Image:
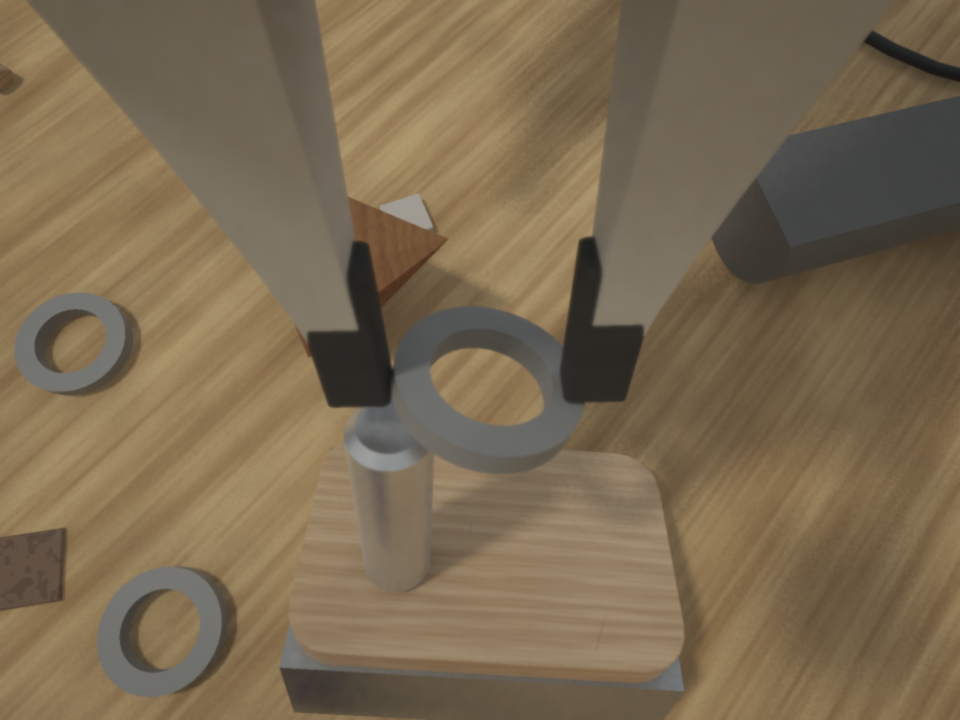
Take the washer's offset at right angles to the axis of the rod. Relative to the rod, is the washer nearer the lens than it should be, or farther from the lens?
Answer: Farther

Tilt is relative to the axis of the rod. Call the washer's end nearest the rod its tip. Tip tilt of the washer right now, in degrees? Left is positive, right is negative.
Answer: +8°

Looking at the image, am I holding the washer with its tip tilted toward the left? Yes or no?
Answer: Yes

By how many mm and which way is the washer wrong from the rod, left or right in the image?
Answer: 15.6 mm right

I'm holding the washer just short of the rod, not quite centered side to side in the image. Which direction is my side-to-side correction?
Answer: Leftward.

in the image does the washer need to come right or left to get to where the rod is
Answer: left
